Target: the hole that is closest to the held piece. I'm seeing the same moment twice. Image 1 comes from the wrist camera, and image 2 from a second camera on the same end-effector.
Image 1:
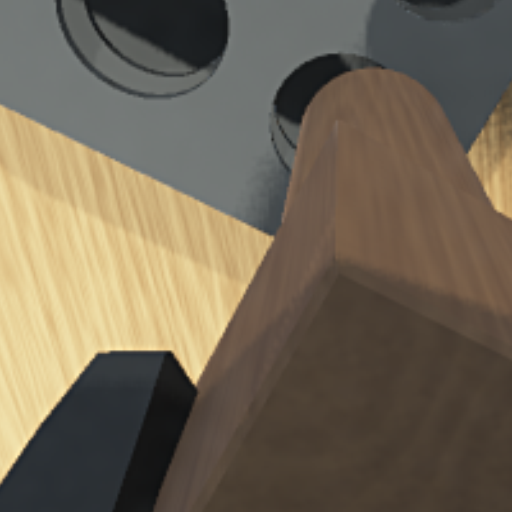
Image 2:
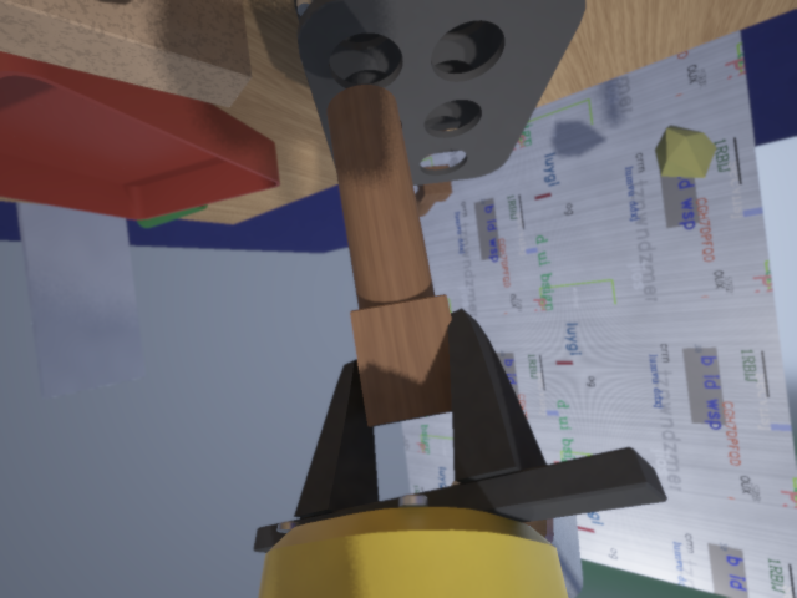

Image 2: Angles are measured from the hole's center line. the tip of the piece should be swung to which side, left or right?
right
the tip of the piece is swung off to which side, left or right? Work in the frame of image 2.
left
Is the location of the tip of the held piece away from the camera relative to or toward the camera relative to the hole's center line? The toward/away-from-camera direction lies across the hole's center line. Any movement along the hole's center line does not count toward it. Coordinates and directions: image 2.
away
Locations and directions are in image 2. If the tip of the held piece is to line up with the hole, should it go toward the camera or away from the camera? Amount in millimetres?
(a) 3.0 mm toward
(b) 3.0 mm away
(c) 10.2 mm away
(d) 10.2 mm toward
a
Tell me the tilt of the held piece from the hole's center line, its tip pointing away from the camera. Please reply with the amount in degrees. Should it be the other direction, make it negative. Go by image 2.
0
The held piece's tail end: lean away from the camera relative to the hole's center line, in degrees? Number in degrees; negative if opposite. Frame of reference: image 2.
0
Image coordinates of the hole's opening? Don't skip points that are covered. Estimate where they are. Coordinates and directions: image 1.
(345, 129)
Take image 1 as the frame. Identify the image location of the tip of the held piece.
(376, 147)
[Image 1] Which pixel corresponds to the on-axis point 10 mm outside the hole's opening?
(347, 144)
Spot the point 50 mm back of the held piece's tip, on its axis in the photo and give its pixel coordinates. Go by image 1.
(392, 252)
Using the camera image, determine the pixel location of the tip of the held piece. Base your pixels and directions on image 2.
(362, 111)
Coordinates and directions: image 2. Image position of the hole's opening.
(366, 65)
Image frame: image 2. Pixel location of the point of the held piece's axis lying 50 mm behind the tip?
(386, 246)
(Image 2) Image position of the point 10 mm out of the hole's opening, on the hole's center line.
(369, 90)
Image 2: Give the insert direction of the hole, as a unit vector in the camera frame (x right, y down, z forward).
[-0.13, -0.98, 0.18]
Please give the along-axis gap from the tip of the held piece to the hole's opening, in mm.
15.2 mm
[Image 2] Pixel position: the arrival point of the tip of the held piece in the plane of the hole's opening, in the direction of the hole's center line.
(357, 73)
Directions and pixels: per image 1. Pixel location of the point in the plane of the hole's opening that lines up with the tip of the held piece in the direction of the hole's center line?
(370, 124)
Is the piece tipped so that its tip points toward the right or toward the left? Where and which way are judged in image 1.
Its tip points toward the right.
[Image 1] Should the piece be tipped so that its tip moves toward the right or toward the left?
Its tip should move toward the left.
